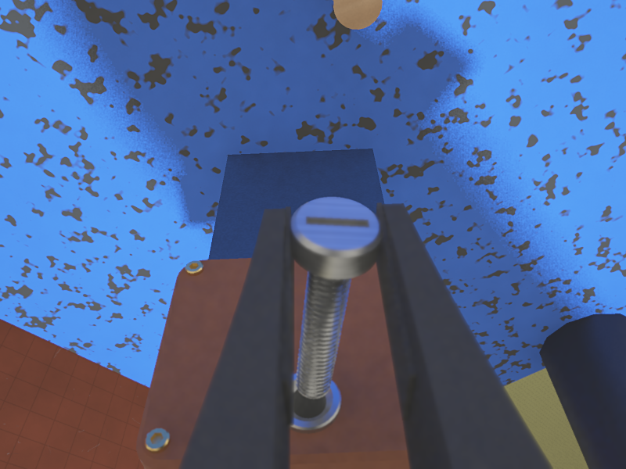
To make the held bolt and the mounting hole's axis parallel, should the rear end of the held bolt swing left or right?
Left
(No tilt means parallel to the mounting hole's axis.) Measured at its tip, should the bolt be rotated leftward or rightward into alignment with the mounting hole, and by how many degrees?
Rightward, 7°
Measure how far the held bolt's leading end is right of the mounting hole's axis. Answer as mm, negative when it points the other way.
1
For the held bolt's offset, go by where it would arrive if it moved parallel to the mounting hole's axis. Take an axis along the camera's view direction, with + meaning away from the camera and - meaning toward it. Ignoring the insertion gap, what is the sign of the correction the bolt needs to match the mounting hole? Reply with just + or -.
-
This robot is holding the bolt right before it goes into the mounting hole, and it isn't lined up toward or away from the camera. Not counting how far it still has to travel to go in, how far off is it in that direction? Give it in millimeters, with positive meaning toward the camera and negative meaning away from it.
-1 mm
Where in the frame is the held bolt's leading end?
[313, 384]
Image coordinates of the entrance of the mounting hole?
[308, 397]
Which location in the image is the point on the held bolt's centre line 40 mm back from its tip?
[332, 254]
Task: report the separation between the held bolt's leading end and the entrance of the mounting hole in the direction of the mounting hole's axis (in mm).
4 mm
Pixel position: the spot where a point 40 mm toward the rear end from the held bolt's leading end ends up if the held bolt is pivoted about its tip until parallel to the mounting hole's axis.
[305, 255]
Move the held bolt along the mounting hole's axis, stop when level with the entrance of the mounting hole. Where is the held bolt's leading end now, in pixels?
[313, 394]
